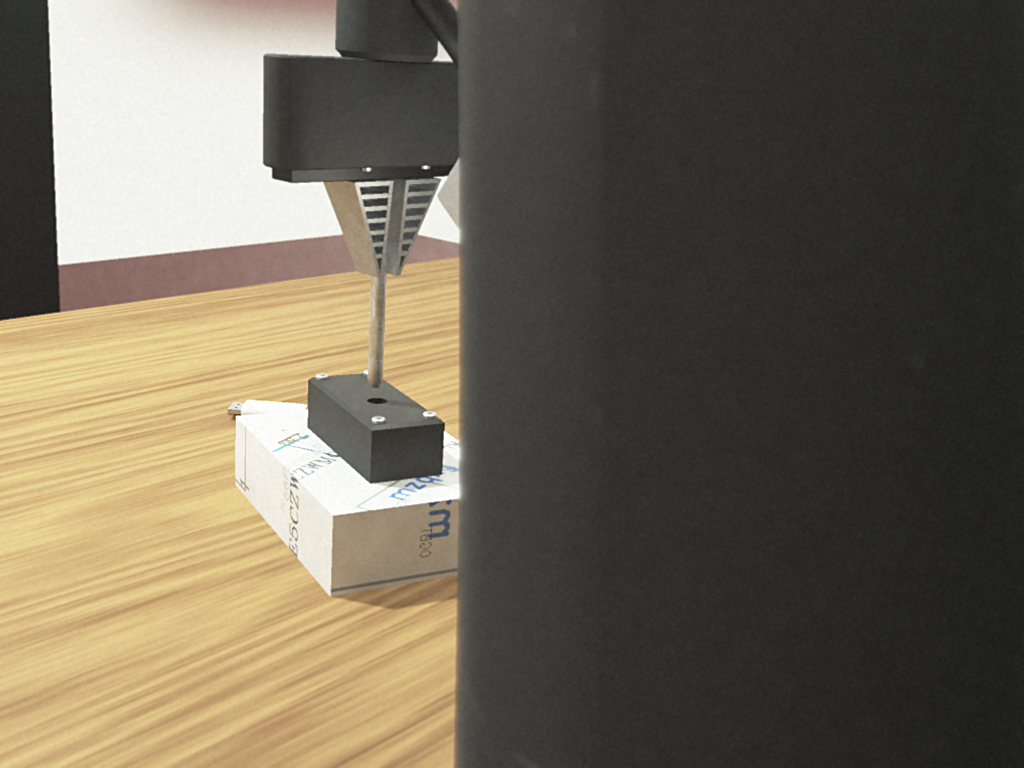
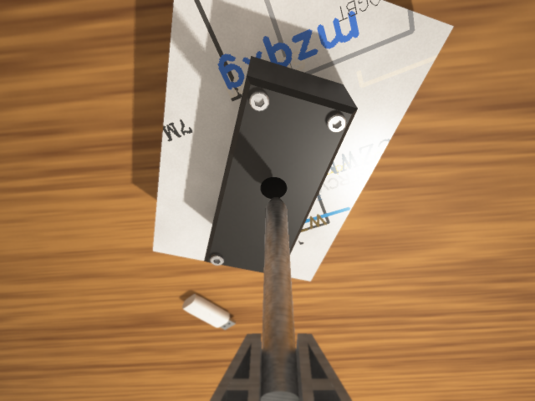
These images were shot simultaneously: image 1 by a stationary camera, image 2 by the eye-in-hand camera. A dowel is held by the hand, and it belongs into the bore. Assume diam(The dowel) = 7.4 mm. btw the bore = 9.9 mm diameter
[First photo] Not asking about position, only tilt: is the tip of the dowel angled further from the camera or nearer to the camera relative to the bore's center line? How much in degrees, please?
0 degrees
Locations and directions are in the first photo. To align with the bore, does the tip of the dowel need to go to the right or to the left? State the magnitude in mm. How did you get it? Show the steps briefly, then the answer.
Tip at (375, 386), bore at (377, 400)
Gap along the axis ≈ 6.9 mm
Pushed straight in, it lands at (374, 400)
Its miss has a component of 2.8 px to the left
Scale that way ≈ 2.1 px/mm
Offset = 2.8 / 2.1 = 1.3 mm
So: 1.3 mm right
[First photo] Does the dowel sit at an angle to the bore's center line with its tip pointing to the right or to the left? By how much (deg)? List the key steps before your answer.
Tip at (375, 386)
50 mm back along its center line: (378, 283)
If it were straight, that would be at (378, 283)
The difference has a component of 0.0 px to the right
At about 2.16 px/mm, that's 0.0 / 2.16 = 0.0 mm
Its rear end leans asin(0.0 / 50) = 0° that way
So: 0 degrees
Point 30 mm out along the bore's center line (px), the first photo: (379, 340)
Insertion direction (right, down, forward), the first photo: [-0.07, 0.96, 0.28]
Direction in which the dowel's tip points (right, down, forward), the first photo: [-0.07, 0.96, 0.28]
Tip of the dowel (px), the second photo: (276, 201)
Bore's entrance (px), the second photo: (273, 188)
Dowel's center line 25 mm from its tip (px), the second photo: (276, 252)
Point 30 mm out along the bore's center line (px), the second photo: (274, 245)
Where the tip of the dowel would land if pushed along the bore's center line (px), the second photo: (275, 190)
